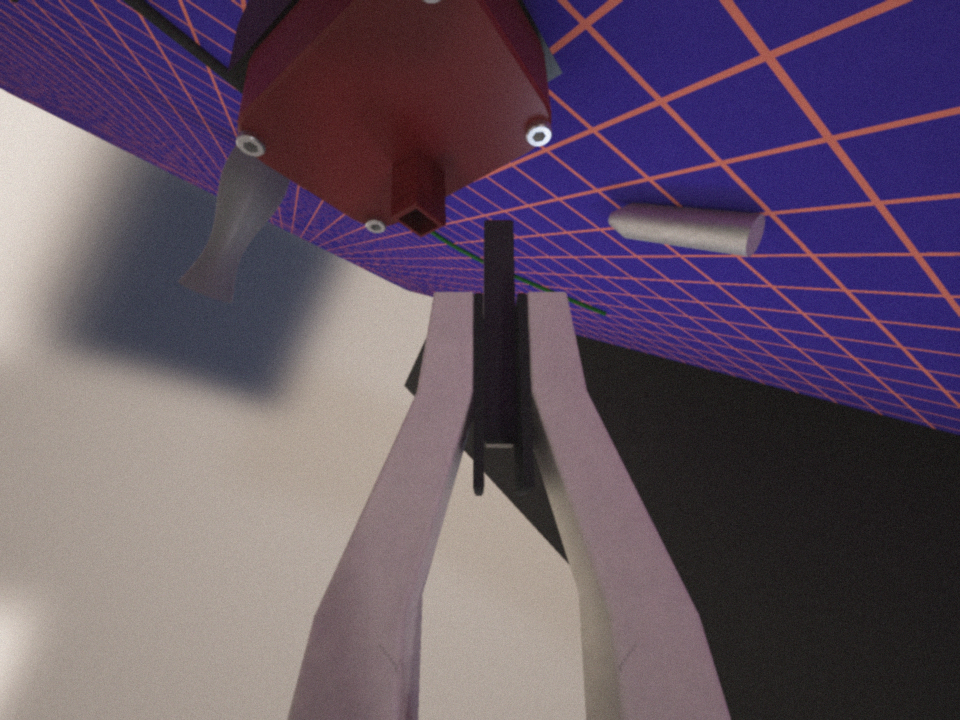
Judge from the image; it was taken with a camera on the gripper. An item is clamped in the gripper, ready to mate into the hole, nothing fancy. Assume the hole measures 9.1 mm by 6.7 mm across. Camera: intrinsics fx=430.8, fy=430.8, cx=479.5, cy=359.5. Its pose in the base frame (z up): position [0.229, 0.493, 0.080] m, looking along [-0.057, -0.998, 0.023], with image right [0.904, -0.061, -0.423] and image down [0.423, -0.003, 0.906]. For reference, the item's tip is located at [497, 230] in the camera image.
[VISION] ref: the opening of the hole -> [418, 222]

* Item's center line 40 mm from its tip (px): [499, 434]
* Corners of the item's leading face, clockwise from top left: [486, 219], [510, 220], [508, 239], [486, 239]
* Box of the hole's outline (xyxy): [397, 208, 439, 235]
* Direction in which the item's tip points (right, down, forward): [0.00, -0.96, 0.28]
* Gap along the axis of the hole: 22 mm
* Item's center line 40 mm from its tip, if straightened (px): [510, 432]
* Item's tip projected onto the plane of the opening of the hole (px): [492, 145]
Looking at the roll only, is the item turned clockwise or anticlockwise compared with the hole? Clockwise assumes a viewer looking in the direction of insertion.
Clockwise
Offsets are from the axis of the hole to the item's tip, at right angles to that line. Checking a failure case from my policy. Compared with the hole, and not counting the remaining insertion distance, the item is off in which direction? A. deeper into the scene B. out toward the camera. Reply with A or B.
B
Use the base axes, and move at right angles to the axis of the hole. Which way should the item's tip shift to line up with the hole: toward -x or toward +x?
-x
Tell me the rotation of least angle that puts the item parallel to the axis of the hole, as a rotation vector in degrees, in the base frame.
[-3, 3, 1]
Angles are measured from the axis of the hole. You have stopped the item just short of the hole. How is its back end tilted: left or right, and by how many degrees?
Left, 2°
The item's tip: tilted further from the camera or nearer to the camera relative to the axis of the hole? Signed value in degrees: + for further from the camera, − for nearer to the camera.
-3
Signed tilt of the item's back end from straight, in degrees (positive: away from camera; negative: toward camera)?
+3°
